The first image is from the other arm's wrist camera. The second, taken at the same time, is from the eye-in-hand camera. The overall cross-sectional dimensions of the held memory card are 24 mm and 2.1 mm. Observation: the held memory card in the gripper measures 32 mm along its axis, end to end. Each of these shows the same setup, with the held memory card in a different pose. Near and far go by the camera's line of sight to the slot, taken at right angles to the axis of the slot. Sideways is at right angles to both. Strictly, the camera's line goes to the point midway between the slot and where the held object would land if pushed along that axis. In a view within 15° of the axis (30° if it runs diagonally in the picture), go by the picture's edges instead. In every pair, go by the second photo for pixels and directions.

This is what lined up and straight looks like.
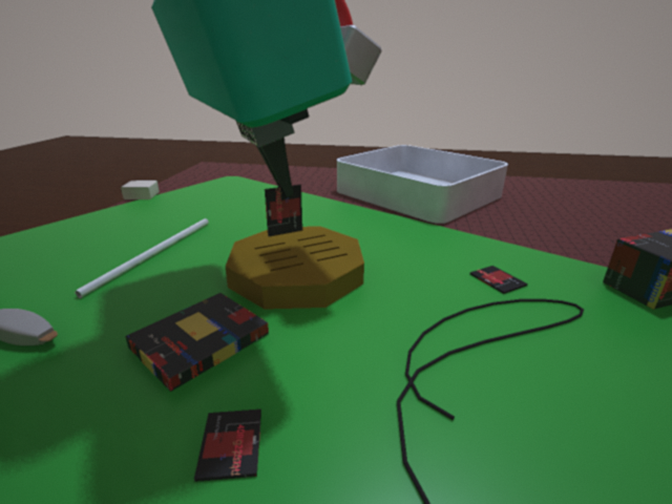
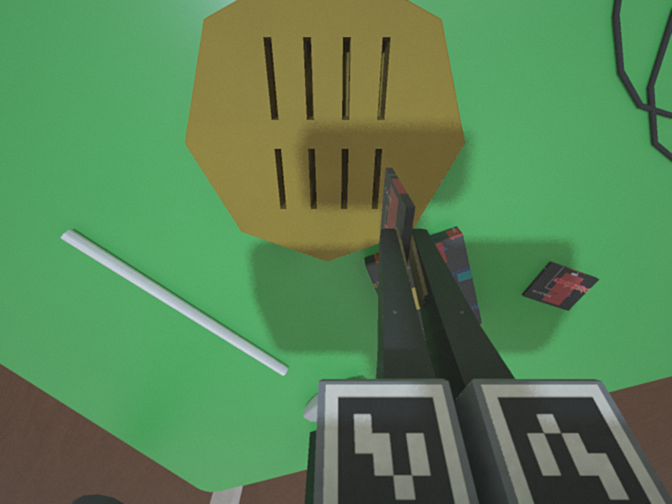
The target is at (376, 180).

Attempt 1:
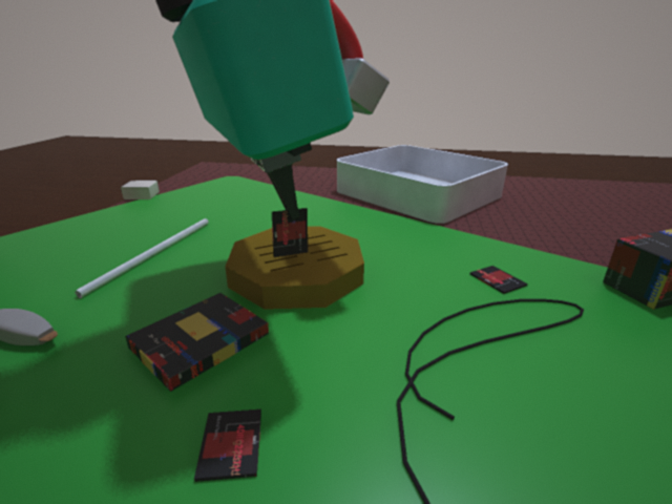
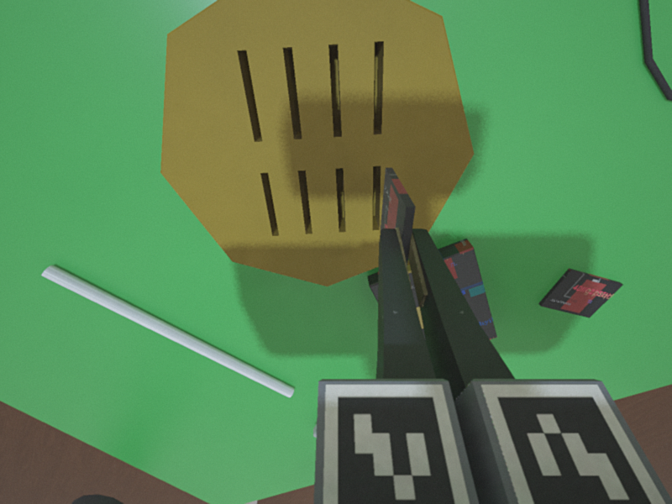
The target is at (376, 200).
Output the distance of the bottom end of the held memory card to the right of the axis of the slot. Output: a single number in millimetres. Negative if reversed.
2.4
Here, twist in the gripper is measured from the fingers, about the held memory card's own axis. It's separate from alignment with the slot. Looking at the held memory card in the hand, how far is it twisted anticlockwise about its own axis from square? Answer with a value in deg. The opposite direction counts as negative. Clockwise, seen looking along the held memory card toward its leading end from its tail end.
0
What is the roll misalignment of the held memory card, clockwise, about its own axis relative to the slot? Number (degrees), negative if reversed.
3
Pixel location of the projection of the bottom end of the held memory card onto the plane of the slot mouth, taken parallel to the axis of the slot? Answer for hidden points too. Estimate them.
(381, 193)
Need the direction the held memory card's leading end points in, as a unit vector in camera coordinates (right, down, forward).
[0.00, -0.51, 0.86]
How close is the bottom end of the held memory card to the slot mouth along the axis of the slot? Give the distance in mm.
9.7 mm

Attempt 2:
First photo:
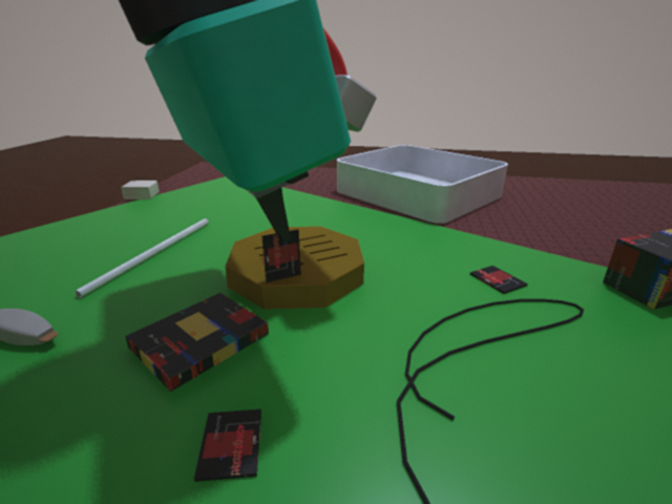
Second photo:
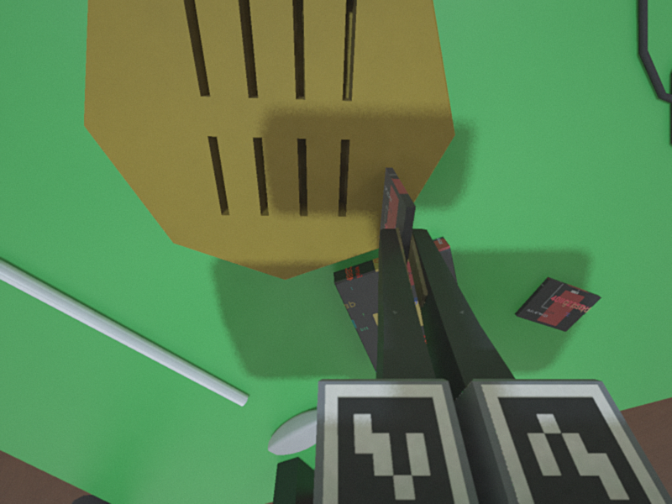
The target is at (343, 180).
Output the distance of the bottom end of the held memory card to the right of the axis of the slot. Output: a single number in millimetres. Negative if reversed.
10.0
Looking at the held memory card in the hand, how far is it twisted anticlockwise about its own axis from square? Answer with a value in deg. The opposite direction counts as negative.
-1
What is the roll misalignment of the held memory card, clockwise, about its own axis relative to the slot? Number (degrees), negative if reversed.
-1
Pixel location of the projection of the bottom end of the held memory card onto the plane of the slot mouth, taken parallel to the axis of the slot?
(385, 203)
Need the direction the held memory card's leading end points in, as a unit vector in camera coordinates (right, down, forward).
[0.00, -0.51, 0.86]
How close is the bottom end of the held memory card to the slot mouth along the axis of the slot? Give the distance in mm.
0.2 mm

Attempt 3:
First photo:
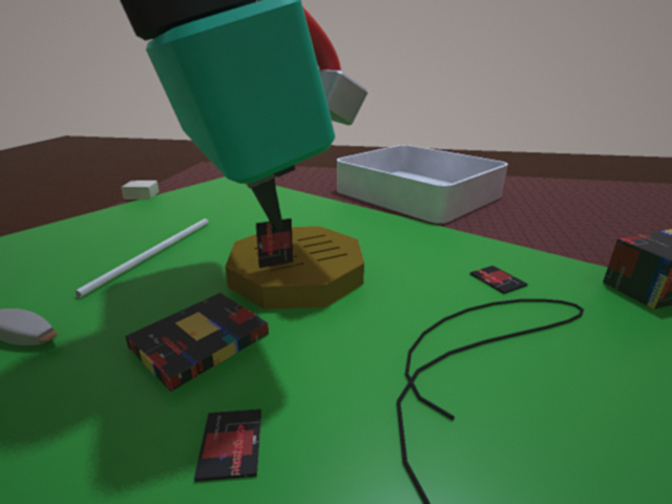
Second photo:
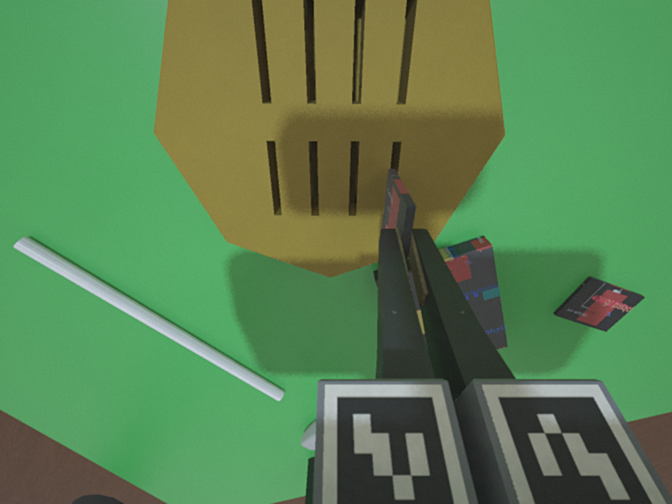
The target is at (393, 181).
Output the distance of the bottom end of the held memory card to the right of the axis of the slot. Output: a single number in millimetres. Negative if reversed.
-4.8
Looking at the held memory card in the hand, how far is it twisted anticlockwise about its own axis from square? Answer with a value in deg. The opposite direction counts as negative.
-1
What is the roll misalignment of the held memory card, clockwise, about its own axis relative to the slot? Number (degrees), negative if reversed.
1
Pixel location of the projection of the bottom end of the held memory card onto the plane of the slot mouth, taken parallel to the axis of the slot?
(386, 202)
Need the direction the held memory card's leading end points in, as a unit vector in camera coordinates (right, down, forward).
[0.02, -0.49, 0.87]
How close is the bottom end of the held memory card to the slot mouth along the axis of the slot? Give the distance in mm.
2.6 mm

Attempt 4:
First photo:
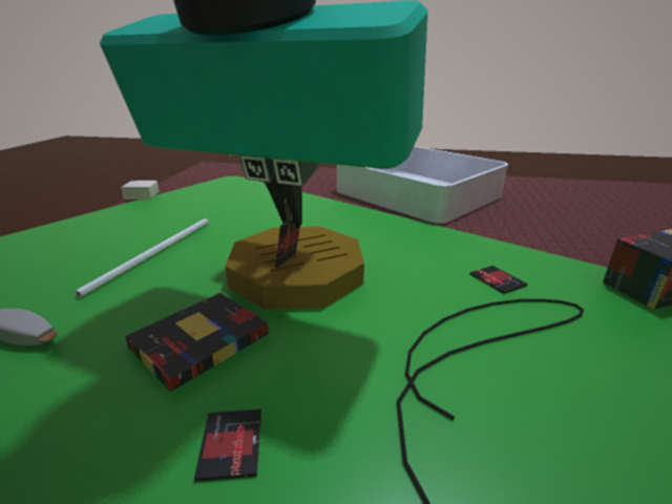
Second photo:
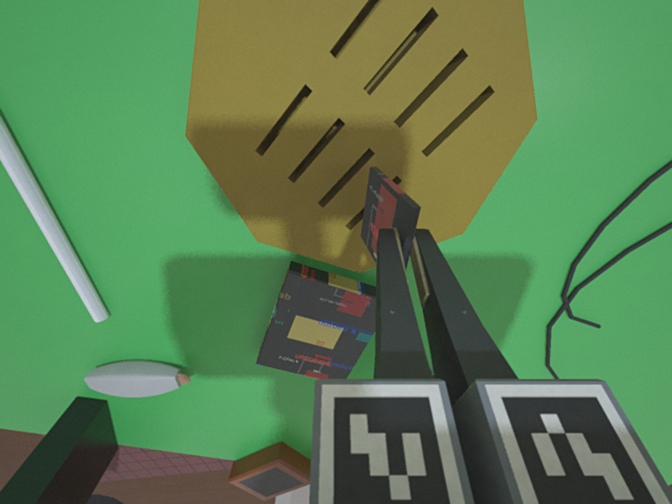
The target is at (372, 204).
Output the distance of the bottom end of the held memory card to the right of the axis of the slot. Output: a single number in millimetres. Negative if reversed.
-1.4
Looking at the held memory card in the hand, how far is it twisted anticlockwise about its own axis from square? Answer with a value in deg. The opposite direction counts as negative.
-5
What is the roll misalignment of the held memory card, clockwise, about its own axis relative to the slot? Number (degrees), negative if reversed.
-38
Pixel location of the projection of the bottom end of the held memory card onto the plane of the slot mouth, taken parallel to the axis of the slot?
(366, 199)
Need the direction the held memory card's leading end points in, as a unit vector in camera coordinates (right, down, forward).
[-0.20, -0.51, 0.84]
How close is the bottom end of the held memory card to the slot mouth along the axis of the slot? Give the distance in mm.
4.0 mm

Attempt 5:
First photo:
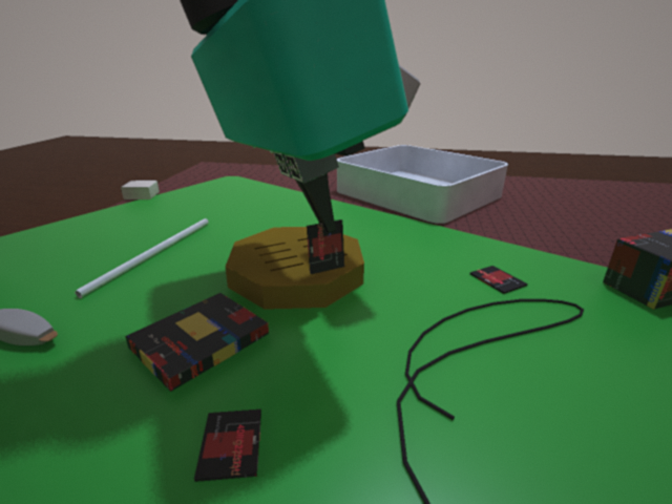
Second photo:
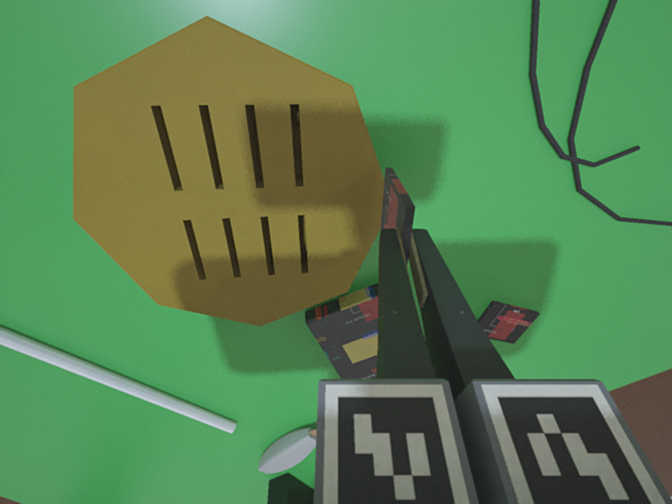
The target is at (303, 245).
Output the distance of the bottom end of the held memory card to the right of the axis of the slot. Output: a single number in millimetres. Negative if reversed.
31.4
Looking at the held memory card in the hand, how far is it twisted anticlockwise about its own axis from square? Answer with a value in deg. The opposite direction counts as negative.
0
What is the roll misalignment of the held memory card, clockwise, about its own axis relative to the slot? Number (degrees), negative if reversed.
0
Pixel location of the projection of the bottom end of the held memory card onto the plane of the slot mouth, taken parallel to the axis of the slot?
(380, 196)
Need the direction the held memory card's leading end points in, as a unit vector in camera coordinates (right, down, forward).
[0.00, -0.51, 0.86]
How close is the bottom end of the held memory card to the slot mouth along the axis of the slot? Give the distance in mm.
6.9 mm
